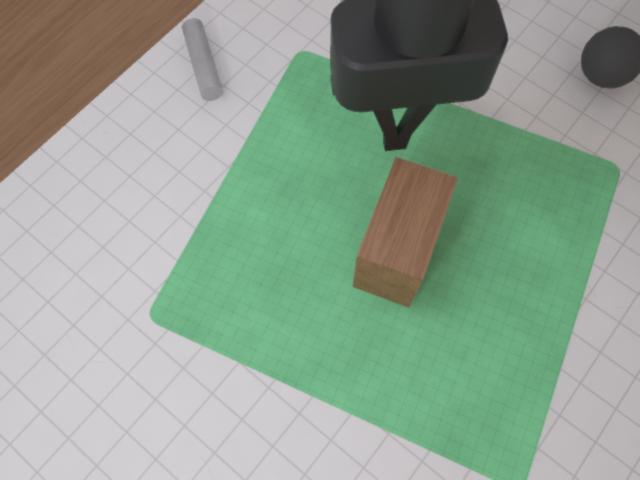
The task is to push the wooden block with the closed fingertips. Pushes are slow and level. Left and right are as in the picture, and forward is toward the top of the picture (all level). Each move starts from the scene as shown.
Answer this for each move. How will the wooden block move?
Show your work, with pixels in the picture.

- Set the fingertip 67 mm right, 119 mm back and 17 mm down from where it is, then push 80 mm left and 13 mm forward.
Center of mass: (402, 234)
Path: (484, 285) to (382, 270)
Looking along the push, its line passes 39 mm left of the center of mass.
Pushing on the left turns it clockwise.
Answer: It slides, and turns clockwise by about 35° (seen from above).

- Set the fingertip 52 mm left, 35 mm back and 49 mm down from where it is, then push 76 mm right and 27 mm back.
Center of mass: (402, 234)
Path: (332, 208) to (419, 236)
Looking along the push, its line passes 11 mm left of the center of mass.
Pushing on the left turns it clockwise.
Answer: It slides, and turns clockwise by about 55° (seen from above).
